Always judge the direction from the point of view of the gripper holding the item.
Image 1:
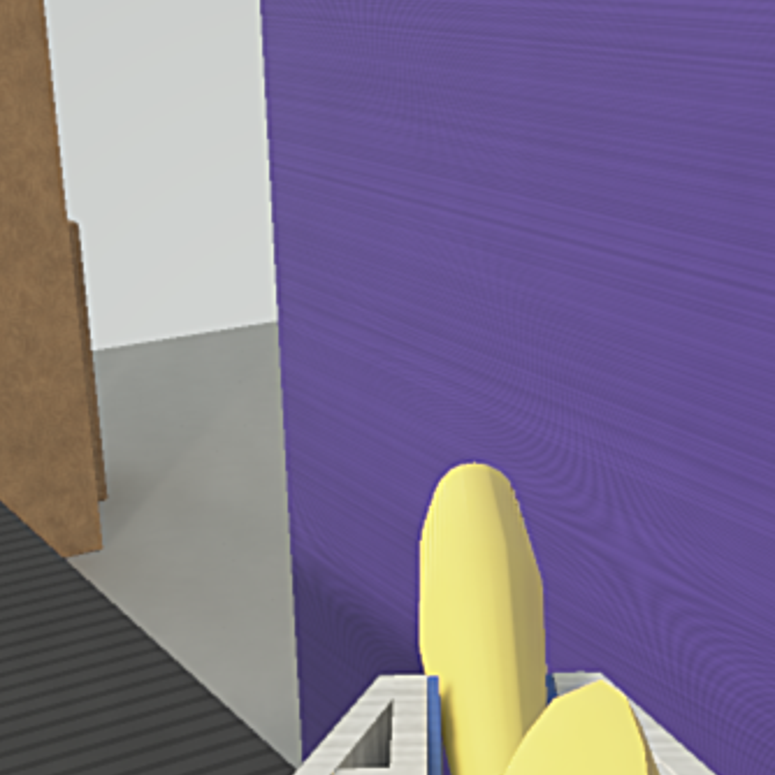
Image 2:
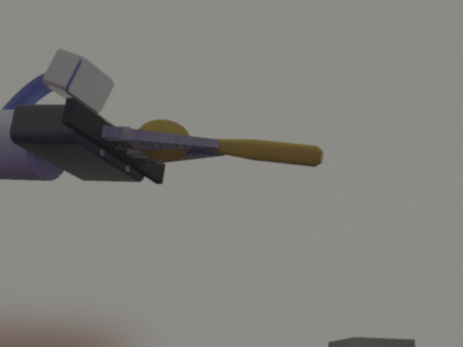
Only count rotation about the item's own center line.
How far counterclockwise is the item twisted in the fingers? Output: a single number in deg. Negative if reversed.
-18
